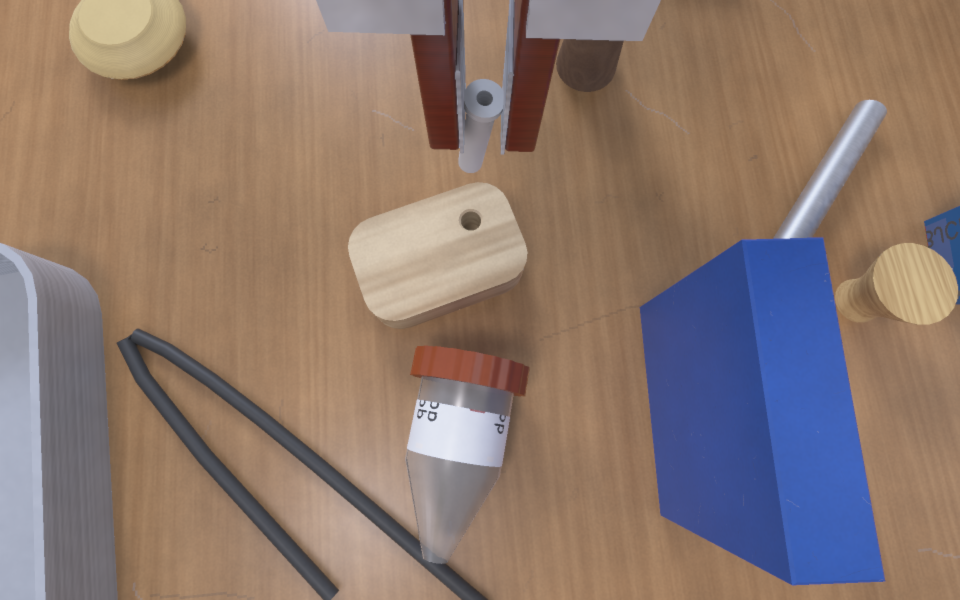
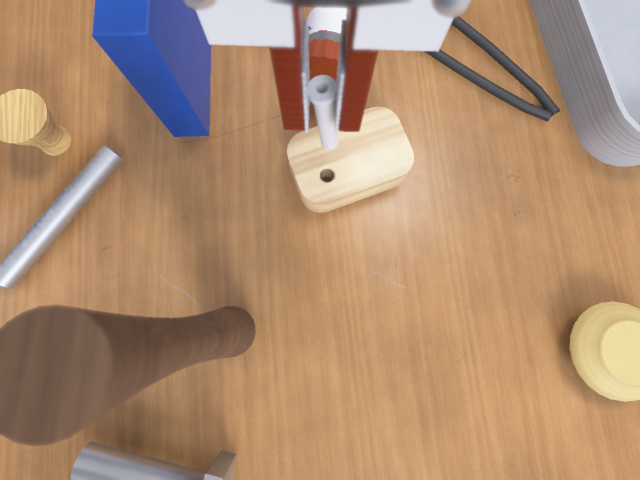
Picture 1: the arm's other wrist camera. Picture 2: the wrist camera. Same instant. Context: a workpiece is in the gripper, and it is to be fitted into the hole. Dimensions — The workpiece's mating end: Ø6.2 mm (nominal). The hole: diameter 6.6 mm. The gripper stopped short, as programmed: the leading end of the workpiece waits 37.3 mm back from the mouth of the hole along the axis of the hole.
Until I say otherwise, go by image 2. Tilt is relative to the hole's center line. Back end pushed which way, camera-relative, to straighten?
Toward the camera.
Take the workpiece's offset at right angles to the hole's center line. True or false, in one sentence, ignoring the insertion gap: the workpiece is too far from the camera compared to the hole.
False, it is not too far from the camera.
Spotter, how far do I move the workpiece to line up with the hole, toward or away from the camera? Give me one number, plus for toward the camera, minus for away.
-1.6 mm
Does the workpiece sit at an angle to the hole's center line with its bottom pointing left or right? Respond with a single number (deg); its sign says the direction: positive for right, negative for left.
+6
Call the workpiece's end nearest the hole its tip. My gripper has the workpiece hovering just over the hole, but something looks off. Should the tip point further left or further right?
Further left.
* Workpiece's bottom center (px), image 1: (470, 161)
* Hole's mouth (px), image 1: (470, 220)
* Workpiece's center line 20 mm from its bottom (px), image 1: (478, 124)
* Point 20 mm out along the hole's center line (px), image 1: (470, 195)
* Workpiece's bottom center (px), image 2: (329, 142)
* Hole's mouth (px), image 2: (327, 174)
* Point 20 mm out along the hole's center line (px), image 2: (328, 157)
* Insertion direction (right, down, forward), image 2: [-0.01, 0.18, 0.98]
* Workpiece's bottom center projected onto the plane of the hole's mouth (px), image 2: (326, 178)
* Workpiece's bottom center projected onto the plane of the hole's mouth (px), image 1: (471, 215)
